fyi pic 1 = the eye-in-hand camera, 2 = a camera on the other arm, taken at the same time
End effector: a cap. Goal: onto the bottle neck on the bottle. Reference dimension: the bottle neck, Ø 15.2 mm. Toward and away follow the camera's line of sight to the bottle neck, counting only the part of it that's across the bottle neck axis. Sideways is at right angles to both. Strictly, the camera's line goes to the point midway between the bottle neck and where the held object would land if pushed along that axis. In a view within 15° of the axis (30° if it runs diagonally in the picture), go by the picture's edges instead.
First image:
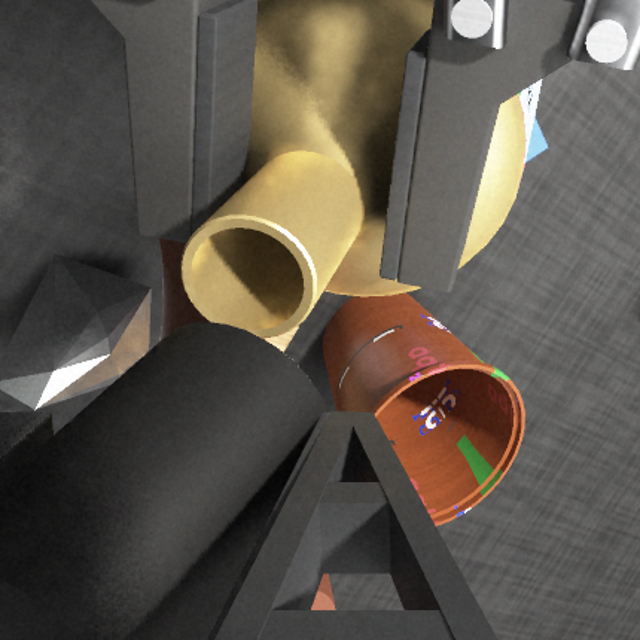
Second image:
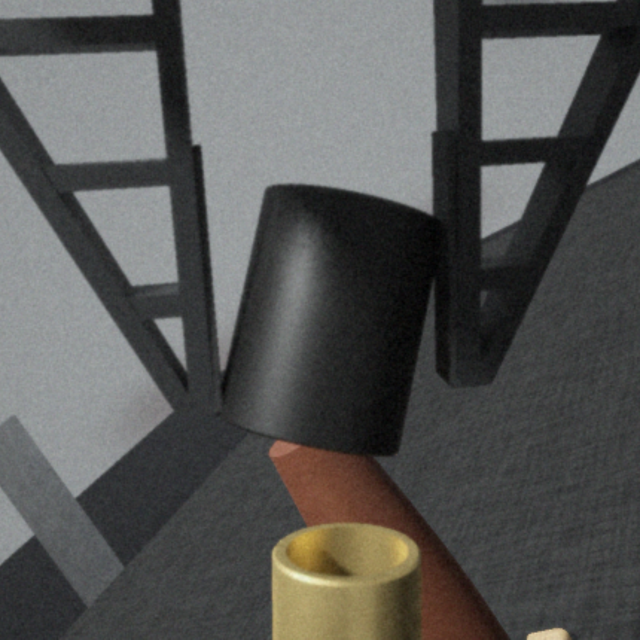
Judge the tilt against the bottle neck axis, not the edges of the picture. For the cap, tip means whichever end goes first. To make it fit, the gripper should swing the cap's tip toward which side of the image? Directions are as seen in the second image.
Right
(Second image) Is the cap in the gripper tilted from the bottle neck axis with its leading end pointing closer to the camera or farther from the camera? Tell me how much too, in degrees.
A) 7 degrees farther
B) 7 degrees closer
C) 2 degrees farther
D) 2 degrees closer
B
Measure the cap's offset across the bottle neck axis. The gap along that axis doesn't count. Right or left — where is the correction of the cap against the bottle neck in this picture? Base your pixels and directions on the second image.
Right
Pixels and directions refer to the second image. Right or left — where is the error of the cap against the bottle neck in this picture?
Left
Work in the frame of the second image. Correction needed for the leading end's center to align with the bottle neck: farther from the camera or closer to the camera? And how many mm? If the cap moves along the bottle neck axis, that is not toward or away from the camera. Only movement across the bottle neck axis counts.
8.0 mm closer
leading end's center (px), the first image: [243, 408]
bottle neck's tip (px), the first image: [247, 279]
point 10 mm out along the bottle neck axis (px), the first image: [204, 333]
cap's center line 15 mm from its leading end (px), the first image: [129, 537]
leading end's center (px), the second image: [306, 433]
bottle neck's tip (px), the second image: [346, 549]
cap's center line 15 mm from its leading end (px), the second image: [334, 302]
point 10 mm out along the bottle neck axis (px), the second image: [345, 452]
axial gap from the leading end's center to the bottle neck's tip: 10.0 mm
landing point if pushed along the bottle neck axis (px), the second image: [308, 521]
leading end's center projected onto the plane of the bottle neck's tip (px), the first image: [281, 348]
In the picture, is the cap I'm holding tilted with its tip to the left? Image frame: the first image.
No
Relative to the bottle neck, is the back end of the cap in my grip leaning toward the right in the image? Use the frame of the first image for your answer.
No
